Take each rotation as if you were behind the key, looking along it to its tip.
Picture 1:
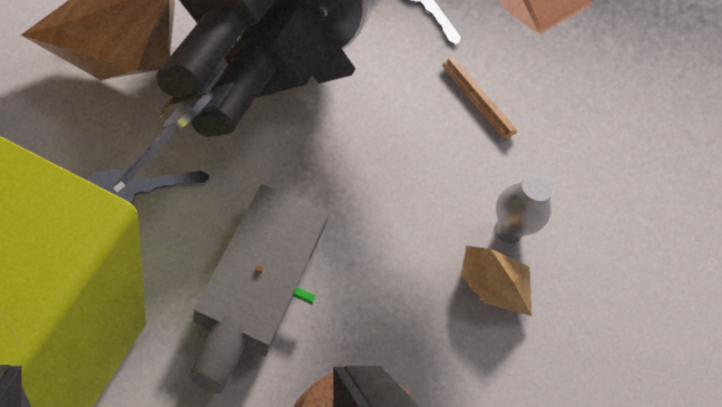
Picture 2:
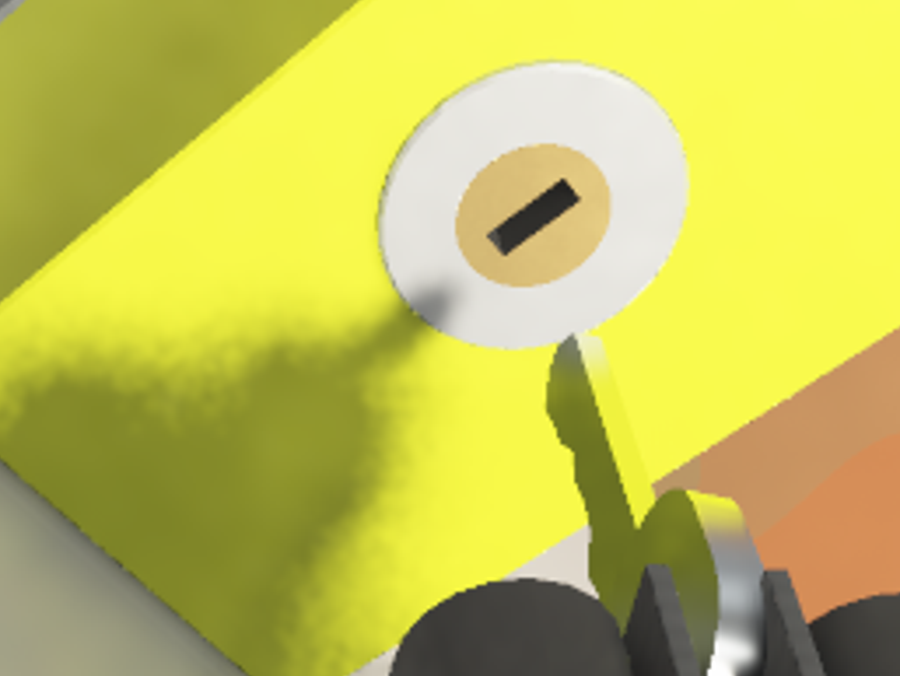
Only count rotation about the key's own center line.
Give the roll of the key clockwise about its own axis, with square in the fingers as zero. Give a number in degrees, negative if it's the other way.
9
